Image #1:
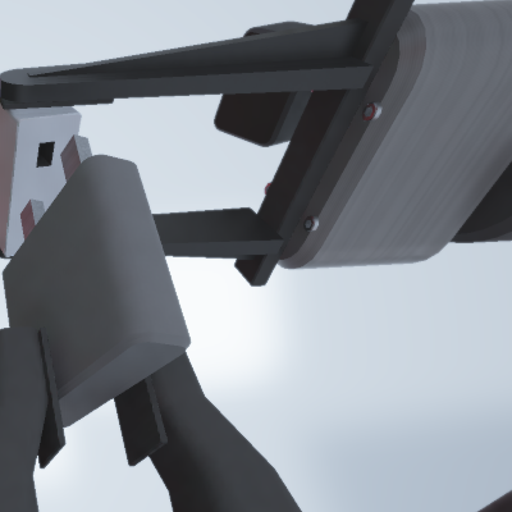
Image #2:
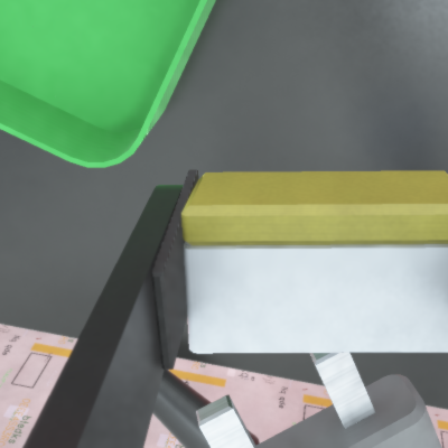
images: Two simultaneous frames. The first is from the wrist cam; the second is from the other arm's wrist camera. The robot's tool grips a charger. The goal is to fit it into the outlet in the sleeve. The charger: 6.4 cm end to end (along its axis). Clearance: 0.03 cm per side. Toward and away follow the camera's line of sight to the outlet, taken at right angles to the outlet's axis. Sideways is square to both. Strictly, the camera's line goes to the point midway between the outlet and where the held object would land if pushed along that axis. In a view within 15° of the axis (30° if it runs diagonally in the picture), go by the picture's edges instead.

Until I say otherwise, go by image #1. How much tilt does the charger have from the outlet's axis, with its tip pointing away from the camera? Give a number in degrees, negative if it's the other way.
-8
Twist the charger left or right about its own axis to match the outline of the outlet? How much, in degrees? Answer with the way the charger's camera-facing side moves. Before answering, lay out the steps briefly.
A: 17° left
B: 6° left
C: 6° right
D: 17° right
Across its tip, its midline runs from [44, 176] to [57, 179]
Matched to the outlet, that would run from [43, 178] to [58, 177]
So it's rolled about 17° right
So: A
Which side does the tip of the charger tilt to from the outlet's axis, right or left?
Right
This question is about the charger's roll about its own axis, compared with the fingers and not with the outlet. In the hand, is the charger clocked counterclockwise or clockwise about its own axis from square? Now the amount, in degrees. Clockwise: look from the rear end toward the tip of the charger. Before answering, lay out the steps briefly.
Across its tip, its midline runs from [44, 176] to [57, 179]
Square in the fingers, that would run from [43, 177] to [58, 177]
So it's rolled about 16° clockwise
So: Clockwise, 16°
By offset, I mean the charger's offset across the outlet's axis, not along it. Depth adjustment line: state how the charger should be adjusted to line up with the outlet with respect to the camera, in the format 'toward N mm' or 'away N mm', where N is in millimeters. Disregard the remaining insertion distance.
away 9.0 mm
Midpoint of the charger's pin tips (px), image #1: [50, 177]
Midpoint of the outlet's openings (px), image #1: [40, 191]
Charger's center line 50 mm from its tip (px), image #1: [84, 337]
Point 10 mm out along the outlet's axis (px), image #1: [52, 206]
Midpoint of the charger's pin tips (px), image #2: [271, 377]
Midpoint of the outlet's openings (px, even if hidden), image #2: [326, 323]
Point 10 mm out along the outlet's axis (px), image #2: [326, 377]
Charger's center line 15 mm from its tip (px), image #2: [301, 438]
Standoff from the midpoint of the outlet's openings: 11.9 mm
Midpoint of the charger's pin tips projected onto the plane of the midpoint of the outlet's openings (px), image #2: [269, 315]
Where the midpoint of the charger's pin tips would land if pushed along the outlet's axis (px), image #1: [35, 160]
